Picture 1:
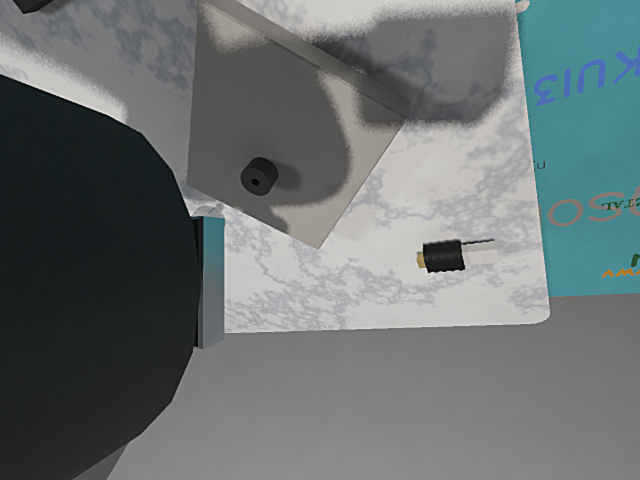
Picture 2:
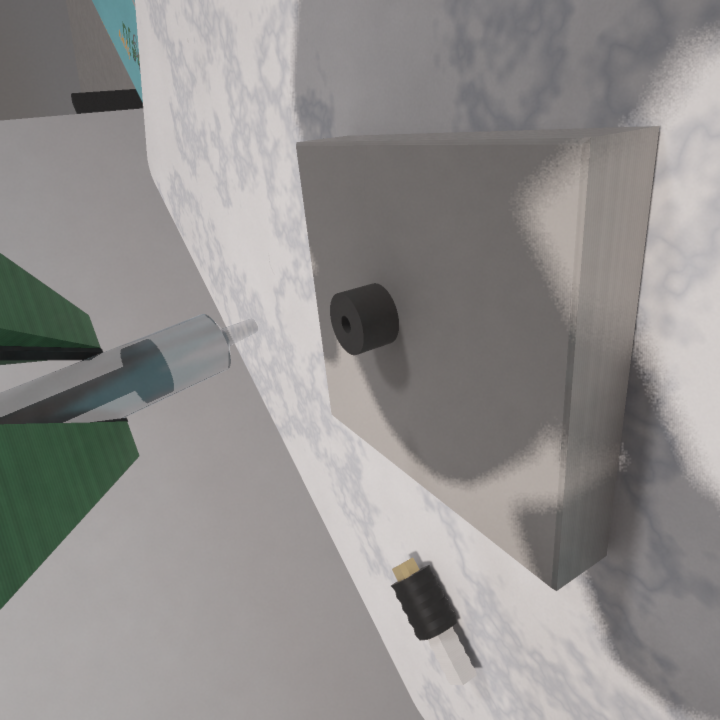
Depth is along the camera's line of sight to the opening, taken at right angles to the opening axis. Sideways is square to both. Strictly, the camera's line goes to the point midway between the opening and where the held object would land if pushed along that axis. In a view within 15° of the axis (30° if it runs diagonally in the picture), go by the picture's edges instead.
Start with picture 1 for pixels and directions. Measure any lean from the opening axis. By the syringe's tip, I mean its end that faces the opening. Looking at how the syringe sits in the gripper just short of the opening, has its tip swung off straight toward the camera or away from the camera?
Its tip has swung 10.1° away from the camera.
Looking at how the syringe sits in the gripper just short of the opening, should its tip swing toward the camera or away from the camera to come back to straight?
Its tip should swing 10.1° toward the camera.
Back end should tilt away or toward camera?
away
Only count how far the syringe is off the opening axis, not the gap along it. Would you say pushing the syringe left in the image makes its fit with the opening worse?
Yes
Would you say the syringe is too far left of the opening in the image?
Yes
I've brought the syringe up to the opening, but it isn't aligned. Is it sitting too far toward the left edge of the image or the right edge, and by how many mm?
The left edge, 7 mm
